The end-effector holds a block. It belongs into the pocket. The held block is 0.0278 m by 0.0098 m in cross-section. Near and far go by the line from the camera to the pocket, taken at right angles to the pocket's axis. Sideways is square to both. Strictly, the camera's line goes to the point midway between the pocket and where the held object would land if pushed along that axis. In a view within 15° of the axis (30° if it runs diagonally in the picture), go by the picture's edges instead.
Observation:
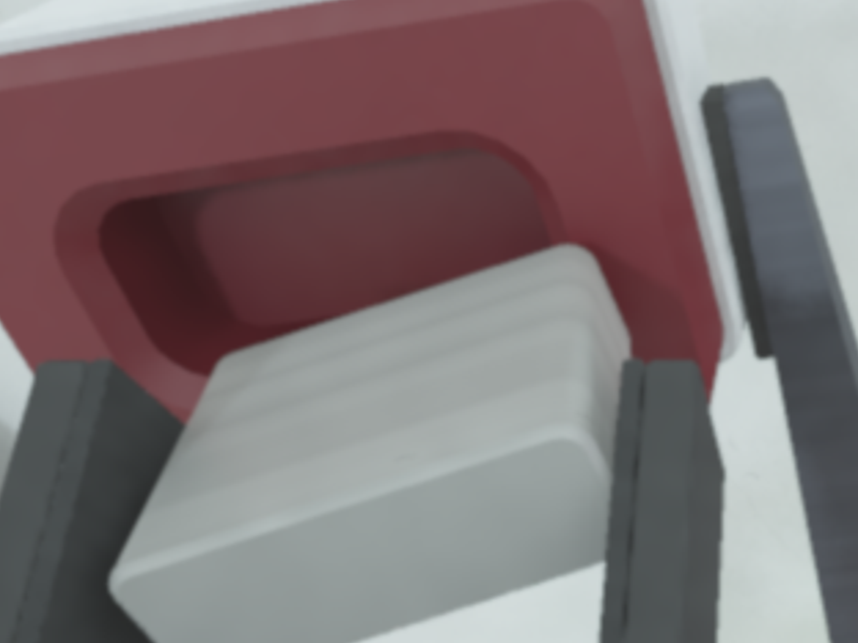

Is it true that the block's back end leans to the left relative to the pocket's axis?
no
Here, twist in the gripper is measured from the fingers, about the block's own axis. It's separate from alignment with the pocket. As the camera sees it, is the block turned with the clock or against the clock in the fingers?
against
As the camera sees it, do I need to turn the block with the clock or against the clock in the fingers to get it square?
with
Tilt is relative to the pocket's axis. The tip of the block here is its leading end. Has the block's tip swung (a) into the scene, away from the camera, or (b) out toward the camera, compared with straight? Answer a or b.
a
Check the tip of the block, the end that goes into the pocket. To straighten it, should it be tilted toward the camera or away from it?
Toward the camera
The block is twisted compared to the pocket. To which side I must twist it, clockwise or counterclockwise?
Clockwise
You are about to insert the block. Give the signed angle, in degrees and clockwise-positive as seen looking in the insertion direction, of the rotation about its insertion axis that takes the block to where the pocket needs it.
+6°
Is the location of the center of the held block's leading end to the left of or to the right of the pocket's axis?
right
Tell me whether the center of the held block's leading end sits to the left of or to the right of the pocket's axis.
right
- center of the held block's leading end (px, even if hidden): (428, 355)
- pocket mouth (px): (325, 282)
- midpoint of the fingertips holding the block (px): (412, 417)
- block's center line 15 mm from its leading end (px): (401, 472)
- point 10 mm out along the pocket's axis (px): (270, 350)
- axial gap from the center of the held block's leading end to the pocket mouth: 4 mm
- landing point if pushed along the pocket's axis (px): (442, 331)
